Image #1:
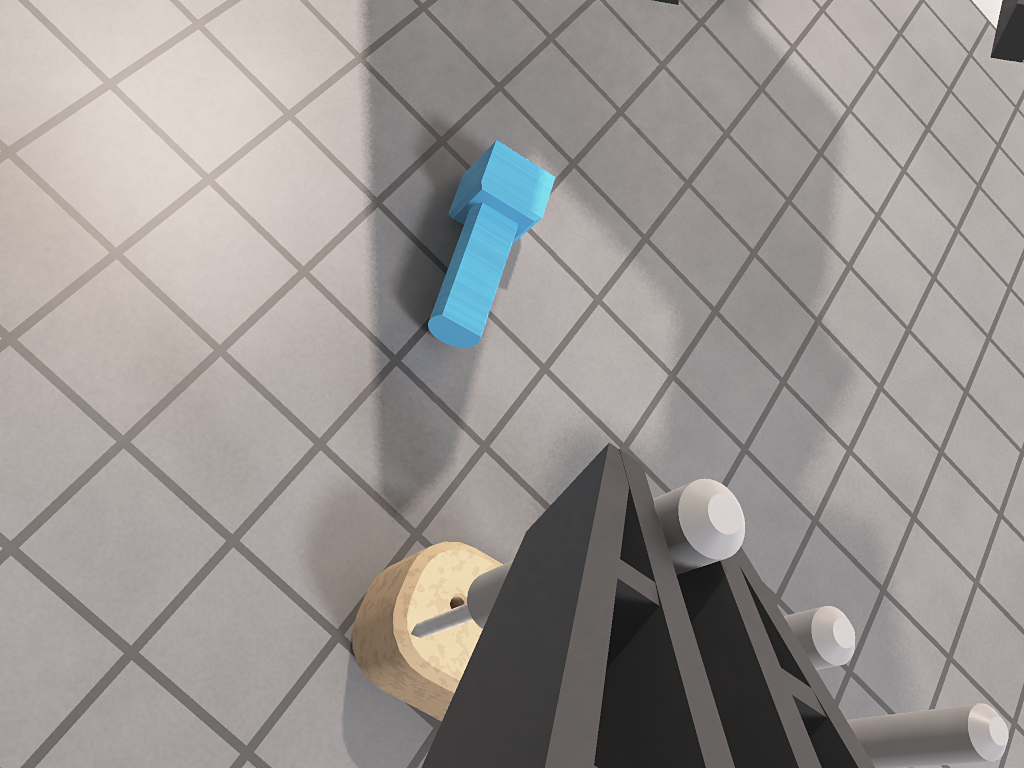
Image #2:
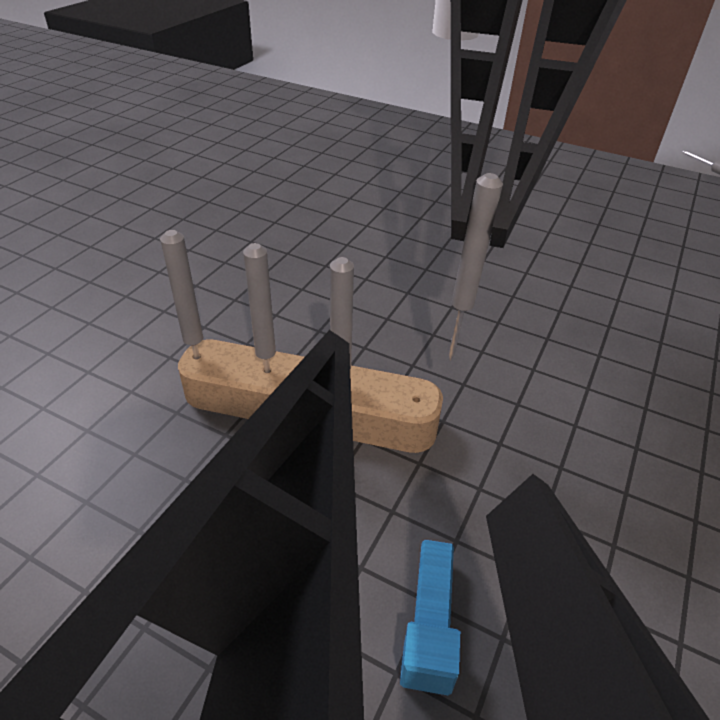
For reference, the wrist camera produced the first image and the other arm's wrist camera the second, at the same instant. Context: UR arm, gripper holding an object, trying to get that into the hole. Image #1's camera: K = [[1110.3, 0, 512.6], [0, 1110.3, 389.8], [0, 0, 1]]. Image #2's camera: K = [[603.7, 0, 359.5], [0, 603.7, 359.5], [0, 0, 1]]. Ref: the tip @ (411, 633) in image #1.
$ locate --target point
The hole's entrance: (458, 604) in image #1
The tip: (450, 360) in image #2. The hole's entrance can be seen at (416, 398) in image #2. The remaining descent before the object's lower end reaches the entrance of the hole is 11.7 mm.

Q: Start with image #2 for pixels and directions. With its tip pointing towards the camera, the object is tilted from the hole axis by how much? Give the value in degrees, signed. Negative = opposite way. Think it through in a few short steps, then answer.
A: If it were straight, the object would be seen about 48° from end-on
It's seen about 49° from end-on
Its back end leans 49 - 48 = 1° farther from the camera, so its tip points closer to the camera
Final answer: 1
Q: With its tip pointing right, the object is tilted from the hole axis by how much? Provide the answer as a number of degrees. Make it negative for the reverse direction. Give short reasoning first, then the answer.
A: Tip at (450, 360)
50 mm back along its center line: (474, 250)
If it were straight, that would be at (469, 251)
The difference has a component of 4.6 px right
At about 3.03 px/mm, that's 4.6 / 3.03 = 1.5 mm
Its back end leans asin(1.5 / 50) = 2° that way, so its tip points left
Final answer: -2
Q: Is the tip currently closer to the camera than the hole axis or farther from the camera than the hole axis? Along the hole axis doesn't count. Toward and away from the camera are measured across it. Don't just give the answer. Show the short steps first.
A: Image #2: tip at (450, 360), hole at (416, 398)
Image #1: tip at (411, 633), hole at (458, 604)
Let g be the gap along the axis, d the offset away from image #2's camera, and s the offset to the right in image #2
s ≈ 10.4 mm
In image #2 it looks 16.6 mm out along the axis: 0.69 g + 0.72 d - 0.02 s = 16.6
In image #1 it looks -8.2 mm out along the axis: 0.49 g - 0.6 d - 0.63 s = -8.2
Solving: g = 11.6 mm, d = 12.2 mm
Final answer: farther
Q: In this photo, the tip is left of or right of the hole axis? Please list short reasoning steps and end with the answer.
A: Tip at (450, 360), hole at (416, 398)
Gap along the axis ≈ 11.7 mm
Pushed straight in, it lands at (446, 381)
Its miss has a component of 26.5 px right
Scale that way ≈ 2.54 px/mm
Offset = 26.5 / 2.54 = 10.4 mm
Final answer: right
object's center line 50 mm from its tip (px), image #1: (582, 568)
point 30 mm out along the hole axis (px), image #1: (552, 568)
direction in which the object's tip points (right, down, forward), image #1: [-0.47, 0.33, 0.82]
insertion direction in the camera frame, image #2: [-0.03, 0.73, 0.68]
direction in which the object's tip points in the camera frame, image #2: [-0.06, 0.74, 0.67]
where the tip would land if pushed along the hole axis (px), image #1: (381, 645)
